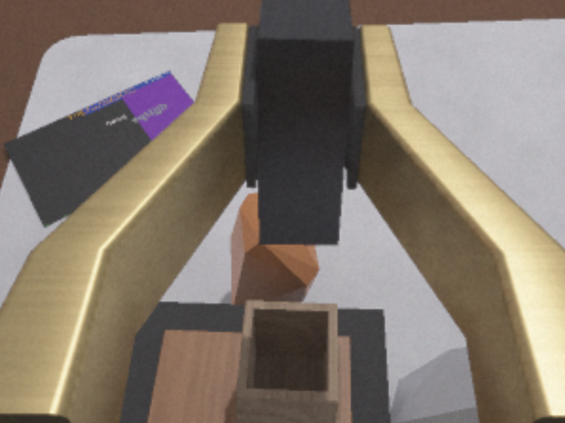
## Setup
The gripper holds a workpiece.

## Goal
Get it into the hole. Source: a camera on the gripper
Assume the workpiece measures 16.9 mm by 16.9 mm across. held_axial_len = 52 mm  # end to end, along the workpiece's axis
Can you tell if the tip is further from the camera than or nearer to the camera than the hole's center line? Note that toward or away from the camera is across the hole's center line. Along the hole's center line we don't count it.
Further
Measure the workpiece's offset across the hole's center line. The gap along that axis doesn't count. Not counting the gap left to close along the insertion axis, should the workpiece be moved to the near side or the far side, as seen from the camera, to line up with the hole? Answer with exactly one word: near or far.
near
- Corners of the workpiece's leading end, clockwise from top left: (262,187), (335,188), (338,246), (258,245)
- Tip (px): (298,215)
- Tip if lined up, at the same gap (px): (290,262)
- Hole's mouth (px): (289,348)
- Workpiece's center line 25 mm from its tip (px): (301,127)
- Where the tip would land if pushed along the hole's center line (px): (296,303)
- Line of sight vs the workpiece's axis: 43°
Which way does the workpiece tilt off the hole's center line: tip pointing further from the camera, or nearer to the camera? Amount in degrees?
Nearer, 9°
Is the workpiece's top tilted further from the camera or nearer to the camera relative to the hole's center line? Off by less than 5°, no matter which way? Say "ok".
Further
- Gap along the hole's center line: 39 mm
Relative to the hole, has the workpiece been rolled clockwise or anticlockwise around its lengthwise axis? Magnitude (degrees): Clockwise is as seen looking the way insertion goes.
Anticlockwise, 2°
